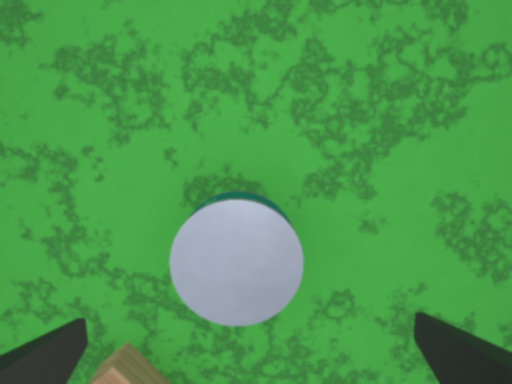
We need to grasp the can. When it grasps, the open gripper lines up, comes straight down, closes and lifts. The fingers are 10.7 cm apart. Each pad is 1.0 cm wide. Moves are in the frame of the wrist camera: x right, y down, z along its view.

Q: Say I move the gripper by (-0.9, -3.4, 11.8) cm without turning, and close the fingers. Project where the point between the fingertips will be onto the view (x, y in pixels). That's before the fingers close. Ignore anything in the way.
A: (241, 207)

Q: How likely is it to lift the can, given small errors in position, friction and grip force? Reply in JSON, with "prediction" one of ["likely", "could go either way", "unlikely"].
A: {"prediction": "could go either way"}
